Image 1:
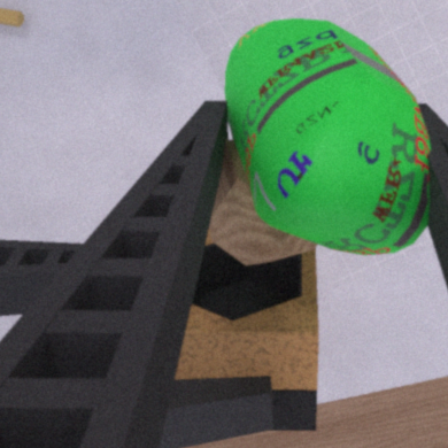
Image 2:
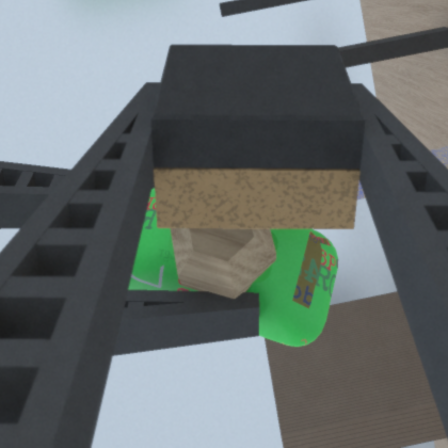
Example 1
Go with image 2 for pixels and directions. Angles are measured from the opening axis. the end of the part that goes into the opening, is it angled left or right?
left
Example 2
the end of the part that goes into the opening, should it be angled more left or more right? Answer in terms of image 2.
right
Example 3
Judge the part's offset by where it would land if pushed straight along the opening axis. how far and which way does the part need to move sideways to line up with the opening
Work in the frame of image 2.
7 mm right
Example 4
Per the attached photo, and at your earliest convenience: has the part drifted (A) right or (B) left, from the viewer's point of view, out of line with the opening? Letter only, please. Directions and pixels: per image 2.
B
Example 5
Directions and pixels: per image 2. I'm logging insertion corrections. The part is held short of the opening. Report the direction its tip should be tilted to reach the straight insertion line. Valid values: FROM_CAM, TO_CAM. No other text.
FROM_CAM
